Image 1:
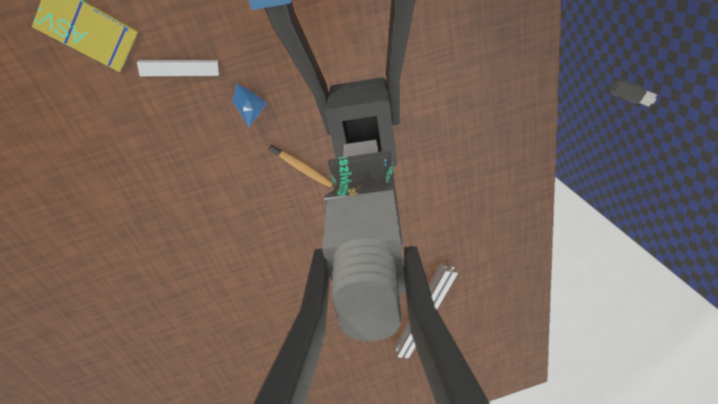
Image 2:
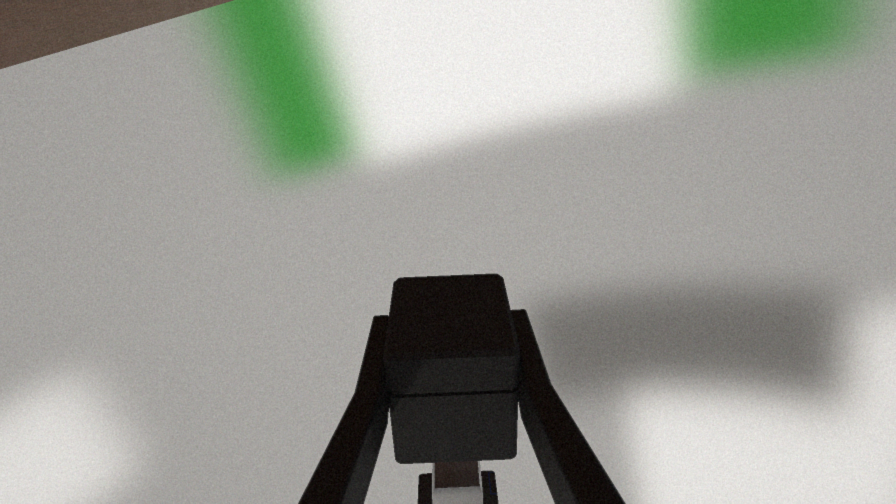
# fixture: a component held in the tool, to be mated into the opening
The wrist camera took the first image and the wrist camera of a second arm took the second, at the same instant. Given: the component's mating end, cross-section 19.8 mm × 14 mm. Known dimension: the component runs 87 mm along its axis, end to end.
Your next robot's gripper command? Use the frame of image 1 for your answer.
It's lined up and straight, so guide it straight in.
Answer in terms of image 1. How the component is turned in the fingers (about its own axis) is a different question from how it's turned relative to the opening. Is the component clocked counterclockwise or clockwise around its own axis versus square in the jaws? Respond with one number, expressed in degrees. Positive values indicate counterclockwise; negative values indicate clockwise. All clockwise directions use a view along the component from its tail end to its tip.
7
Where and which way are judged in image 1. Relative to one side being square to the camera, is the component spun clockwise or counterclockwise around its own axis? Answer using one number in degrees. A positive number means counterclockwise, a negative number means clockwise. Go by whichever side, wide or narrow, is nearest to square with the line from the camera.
7
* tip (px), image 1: [363, 159]
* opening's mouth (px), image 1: [362, 139]
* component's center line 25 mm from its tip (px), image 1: [364, 190]
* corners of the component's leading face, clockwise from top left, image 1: [346, 144], [374, 140], [379, 174], [352, 178]
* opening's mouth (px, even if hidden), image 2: [453, 410]
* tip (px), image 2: [456, 461]
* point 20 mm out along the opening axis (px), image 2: [456, 462]
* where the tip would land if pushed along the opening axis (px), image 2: [453, 410]
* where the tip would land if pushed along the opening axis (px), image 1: [362, 139]
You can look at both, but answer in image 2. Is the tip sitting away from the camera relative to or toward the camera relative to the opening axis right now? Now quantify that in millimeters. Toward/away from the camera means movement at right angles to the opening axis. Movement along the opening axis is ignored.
0.0 mm
